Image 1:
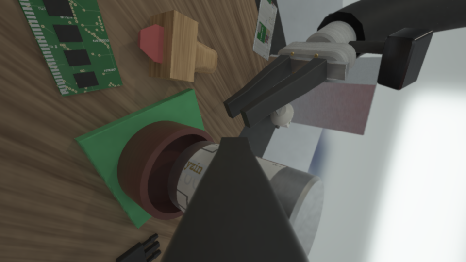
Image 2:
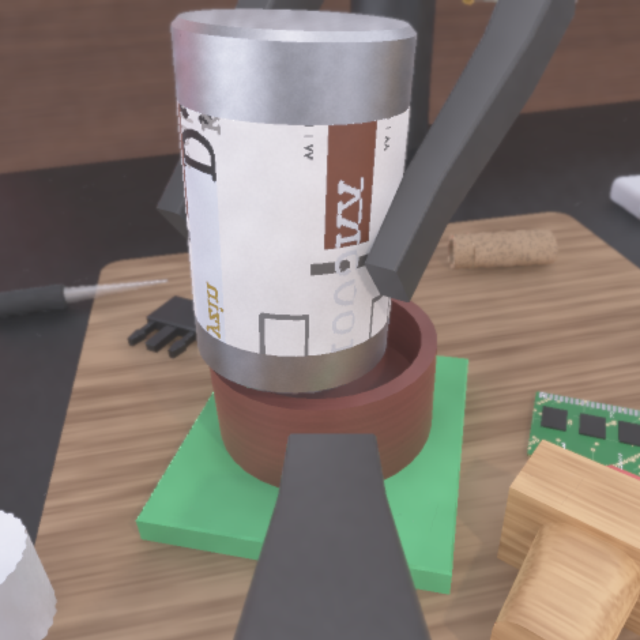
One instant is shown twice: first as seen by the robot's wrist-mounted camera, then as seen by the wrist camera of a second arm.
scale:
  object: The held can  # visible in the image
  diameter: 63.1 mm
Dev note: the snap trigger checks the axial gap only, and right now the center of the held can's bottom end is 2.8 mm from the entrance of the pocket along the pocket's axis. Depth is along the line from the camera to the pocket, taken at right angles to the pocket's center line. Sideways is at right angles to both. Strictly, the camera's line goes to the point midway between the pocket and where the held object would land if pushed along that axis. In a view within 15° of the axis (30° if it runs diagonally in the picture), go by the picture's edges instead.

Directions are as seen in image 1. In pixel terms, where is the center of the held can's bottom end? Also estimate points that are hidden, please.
(198,174)
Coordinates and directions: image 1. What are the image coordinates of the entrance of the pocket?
(186,173)
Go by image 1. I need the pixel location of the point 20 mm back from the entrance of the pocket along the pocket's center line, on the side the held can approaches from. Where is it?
(202,181)
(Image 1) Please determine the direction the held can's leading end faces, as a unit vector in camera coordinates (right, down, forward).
[-0.76, -0.18, 0.63]
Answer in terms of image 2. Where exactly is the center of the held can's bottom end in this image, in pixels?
(292,341)
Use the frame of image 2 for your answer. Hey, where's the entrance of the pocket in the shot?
(322,335)
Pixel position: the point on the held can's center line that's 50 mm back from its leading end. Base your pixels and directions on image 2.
(293,199)
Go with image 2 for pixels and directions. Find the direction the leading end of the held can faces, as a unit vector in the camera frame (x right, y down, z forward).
[-0.04, 0.86, 0.51]
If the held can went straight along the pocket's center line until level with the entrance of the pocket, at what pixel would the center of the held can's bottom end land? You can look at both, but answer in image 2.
(293,348)
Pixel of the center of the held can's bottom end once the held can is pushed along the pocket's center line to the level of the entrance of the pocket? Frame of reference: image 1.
(196,173)
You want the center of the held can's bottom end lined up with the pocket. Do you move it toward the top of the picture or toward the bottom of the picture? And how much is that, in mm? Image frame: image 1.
down, 4 mm
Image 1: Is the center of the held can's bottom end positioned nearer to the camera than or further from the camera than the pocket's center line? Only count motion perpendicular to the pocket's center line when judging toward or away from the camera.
further
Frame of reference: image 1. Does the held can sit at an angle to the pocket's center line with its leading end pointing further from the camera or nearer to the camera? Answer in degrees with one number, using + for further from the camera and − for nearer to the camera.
+5
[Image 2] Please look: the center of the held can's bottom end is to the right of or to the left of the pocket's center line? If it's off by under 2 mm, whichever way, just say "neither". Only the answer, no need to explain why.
left
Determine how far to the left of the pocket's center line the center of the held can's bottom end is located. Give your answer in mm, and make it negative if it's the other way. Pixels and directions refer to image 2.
+10
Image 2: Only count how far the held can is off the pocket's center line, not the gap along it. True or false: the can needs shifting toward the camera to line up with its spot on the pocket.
False
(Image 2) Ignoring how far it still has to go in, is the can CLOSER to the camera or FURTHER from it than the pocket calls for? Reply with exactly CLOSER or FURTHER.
CLOSER
